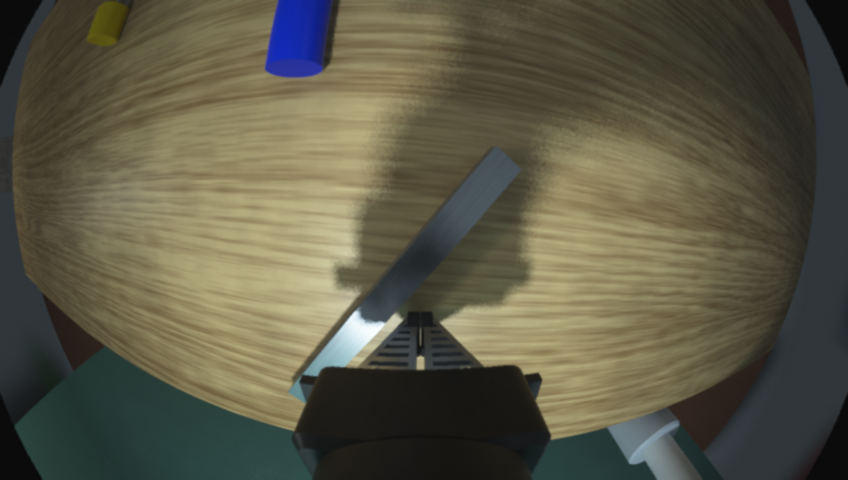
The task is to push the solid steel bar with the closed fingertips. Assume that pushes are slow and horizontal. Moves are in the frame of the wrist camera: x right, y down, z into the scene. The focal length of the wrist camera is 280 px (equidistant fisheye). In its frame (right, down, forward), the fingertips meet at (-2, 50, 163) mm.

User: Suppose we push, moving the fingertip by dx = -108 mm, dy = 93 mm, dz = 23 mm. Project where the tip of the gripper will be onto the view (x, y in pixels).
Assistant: (291, 411)

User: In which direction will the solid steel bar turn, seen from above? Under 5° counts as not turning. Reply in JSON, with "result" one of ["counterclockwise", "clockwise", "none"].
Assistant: {"result": "none"}

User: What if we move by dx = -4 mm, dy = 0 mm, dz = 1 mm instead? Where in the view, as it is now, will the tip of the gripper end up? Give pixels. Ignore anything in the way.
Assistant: (413, 322)

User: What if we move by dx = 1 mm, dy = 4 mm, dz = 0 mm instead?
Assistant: (422, 329)

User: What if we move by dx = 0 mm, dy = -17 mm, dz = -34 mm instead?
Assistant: (419, 311)
